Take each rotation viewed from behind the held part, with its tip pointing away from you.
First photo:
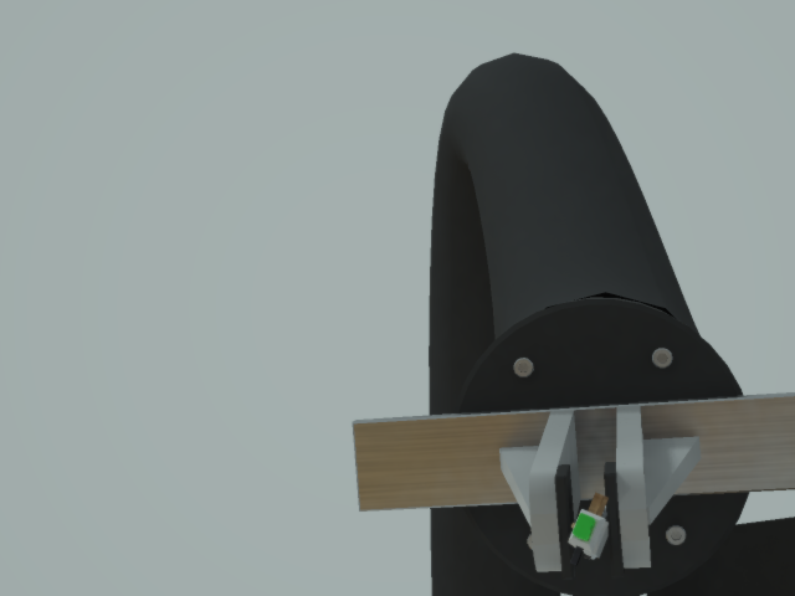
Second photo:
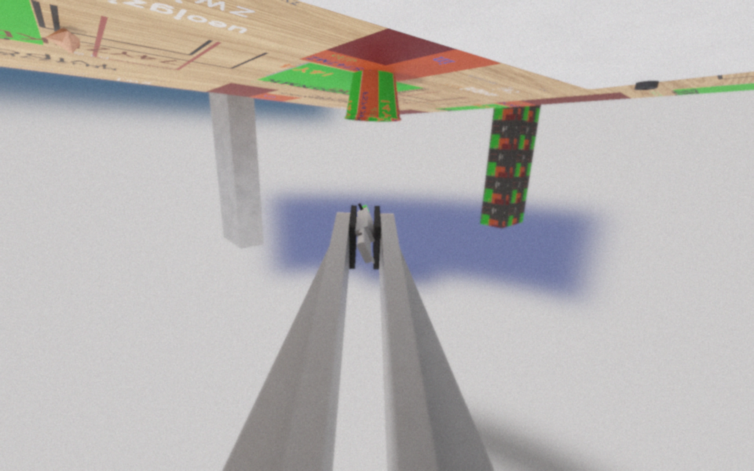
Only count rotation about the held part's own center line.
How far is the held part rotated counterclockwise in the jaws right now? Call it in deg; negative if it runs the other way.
26
